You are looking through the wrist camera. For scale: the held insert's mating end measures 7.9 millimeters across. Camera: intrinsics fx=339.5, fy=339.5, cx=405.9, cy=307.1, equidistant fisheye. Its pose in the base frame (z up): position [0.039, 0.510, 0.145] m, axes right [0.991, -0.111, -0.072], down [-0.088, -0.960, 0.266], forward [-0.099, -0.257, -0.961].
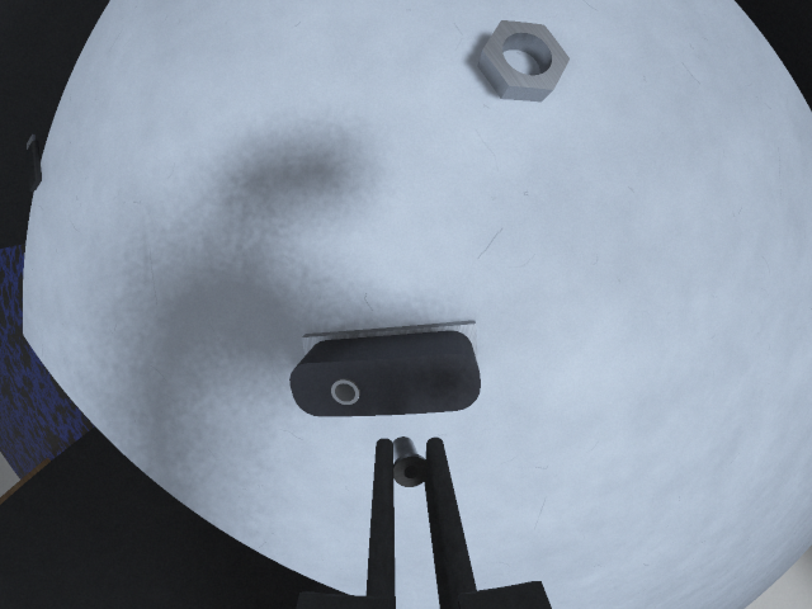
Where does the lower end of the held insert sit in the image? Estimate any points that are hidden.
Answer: (402, 447)
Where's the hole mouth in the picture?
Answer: (345, 392)
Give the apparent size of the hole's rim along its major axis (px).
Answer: 21 px
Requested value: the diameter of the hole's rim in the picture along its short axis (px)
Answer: 17 px
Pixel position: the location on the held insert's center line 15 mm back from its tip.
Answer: (409, 468)
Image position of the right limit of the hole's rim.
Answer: (355, 395)
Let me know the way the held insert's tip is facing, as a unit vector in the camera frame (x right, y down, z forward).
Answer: [-0.15, -0.03, 0.99]
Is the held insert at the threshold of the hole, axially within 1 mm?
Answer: No
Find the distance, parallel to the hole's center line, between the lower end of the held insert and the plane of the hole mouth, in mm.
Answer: 22.8 mm
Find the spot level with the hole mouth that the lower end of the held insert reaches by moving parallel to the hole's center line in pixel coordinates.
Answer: (407, 411)
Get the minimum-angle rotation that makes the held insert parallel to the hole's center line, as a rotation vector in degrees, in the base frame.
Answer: [12, -14, 0]
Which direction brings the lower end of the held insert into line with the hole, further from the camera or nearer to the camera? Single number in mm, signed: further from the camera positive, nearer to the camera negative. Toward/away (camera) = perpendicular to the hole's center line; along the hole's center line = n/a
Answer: 0.0
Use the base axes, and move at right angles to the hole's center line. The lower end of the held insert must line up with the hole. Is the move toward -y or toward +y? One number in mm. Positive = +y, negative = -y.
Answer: 9.7
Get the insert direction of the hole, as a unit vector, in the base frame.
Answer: [0.00, 0.00, -1.00]
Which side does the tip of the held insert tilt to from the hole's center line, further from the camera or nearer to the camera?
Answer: Further
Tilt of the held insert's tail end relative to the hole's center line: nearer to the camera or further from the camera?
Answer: Nearer
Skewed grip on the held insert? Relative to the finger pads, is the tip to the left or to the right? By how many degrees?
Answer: Left, 7°
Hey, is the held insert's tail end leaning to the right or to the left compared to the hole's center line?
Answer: Right
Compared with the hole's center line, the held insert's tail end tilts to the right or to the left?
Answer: Right
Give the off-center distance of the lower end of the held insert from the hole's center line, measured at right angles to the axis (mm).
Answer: 25.5 mm
